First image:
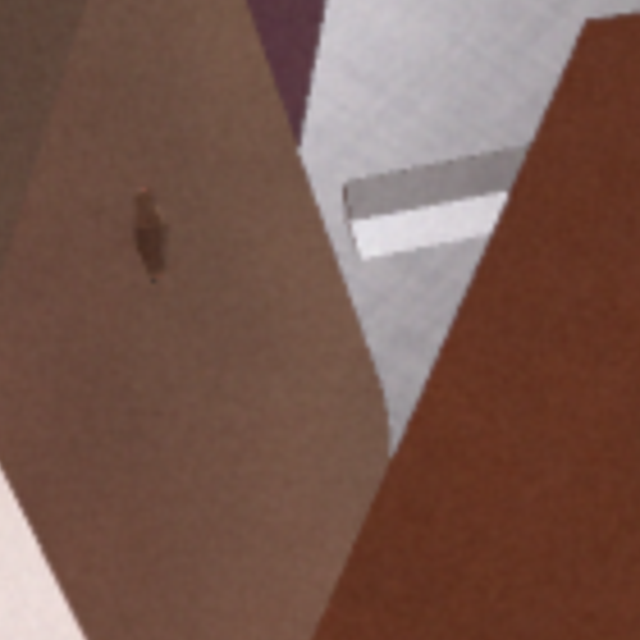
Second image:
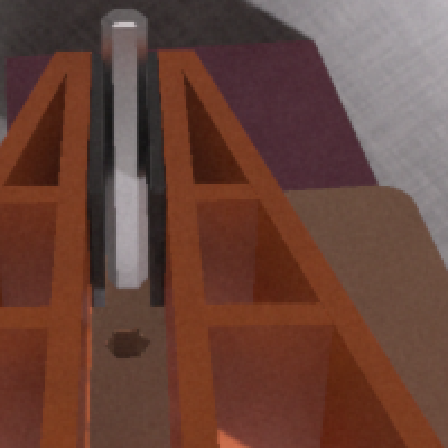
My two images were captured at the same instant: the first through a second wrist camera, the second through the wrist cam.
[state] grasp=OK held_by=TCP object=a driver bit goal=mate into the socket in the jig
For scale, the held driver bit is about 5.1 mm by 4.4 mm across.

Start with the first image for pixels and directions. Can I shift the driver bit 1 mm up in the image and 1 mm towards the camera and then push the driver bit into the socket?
No. That move goes the wrong way. Swing the driver bit's back end 3 degrees down in the image and 4 degrees towards the camera, pivoting on its tip. Twist it 5 degrees counterclockwise, as seen from its back end. Shift the driver bit 1 mm up in the image and 1 mm away from the camera. Then push it straight in.
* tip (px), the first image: (352, 219)
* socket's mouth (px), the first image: (151, 233)
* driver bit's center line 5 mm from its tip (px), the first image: (437, 202)
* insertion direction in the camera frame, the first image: [-0.99, 0.15, 0.09]
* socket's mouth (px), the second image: (127, 343)
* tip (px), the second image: (127, 279)
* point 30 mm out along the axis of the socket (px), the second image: (124, 155)
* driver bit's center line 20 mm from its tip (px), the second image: (125, 139)
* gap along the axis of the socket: 12 mm
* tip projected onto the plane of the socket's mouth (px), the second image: (128, 350)
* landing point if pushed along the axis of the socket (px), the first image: (147, 250)
